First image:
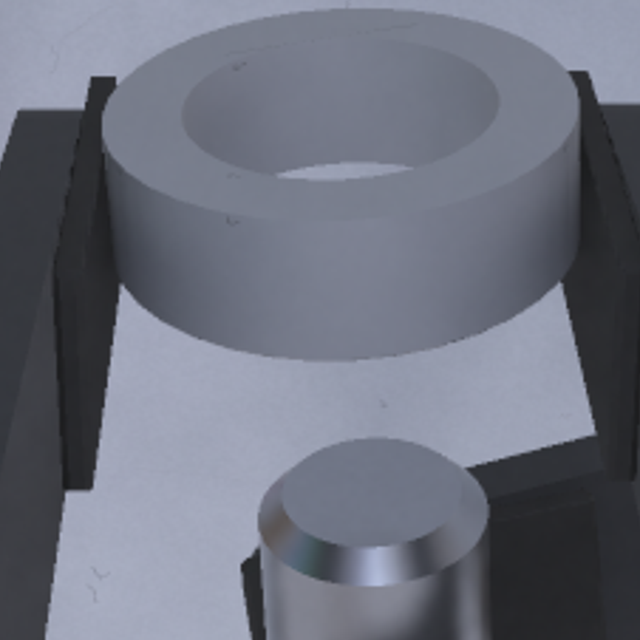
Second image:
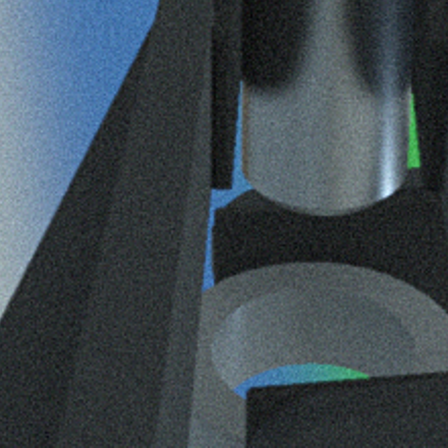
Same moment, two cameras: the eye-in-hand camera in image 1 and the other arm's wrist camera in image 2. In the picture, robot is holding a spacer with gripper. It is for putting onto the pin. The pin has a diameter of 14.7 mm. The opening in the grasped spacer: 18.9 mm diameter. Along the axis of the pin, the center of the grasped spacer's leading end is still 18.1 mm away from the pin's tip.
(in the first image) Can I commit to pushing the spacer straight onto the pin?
Yes. It's lined up and straight, so guide it straight on.
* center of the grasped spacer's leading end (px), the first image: (347, 235)
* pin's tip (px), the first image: (371, 490)
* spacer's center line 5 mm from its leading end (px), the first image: (343, 162)
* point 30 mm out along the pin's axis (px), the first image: (350, 60)
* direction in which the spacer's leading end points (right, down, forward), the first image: [0.04, 0.93, 0.36]
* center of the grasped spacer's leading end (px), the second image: (314, 348)
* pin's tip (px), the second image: (324, 179)
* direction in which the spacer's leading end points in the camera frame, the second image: [0.02, -0.95, -0.32]
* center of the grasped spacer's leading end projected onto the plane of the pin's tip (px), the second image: (317, 176)
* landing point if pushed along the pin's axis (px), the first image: (360, 486)
